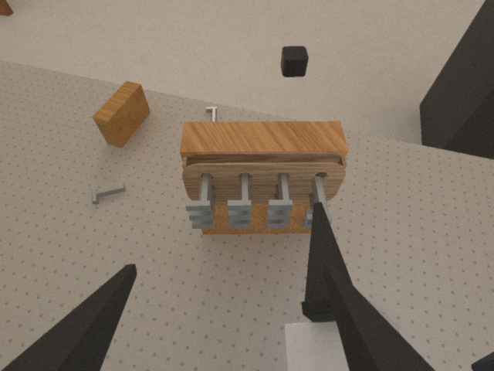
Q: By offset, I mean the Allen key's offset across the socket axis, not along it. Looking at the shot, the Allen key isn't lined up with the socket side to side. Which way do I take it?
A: Right
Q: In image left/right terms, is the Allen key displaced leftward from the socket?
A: Yes
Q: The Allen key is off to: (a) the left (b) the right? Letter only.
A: a
